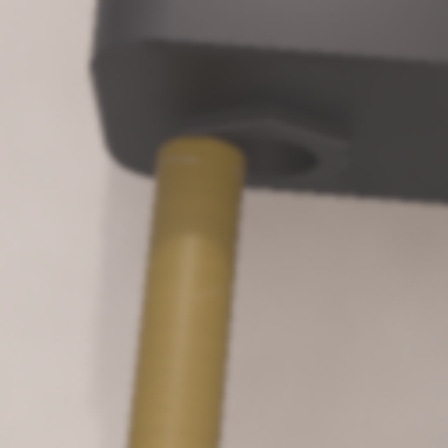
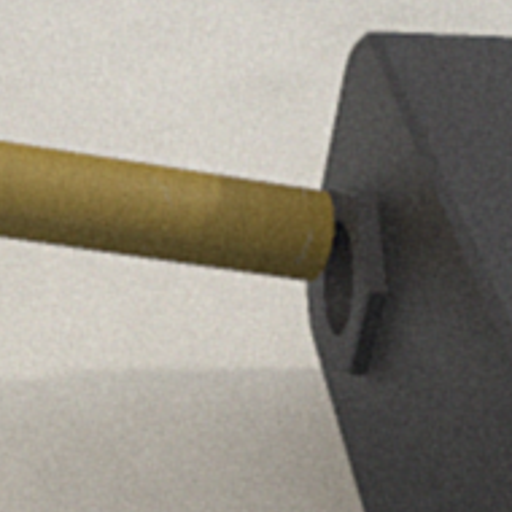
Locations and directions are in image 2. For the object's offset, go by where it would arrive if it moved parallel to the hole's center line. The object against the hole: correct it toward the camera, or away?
toward the camera
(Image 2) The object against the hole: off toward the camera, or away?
away
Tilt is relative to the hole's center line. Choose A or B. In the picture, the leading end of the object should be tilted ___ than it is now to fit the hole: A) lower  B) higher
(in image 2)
B
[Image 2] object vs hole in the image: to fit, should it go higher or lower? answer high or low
low
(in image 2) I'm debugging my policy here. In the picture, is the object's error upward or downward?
Upward
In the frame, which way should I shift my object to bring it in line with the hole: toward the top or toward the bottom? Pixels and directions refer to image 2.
bottom
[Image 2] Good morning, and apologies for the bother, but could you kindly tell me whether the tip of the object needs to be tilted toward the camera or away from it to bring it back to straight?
Toward
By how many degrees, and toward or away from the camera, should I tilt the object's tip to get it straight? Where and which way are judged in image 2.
5 degrees, toward the camera.
